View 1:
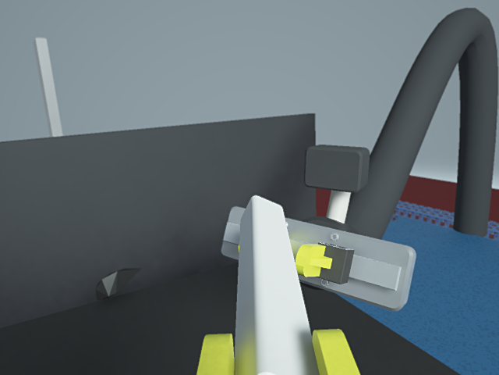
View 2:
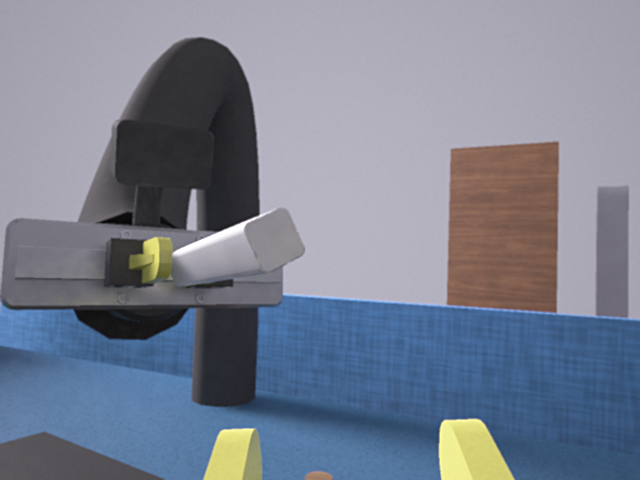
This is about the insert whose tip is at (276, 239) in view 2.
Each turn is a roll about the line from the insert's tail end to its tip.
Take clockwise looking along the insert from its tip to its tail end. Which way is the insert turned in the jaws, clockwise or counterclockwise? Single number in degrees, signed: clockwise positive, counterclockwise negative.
-27.3
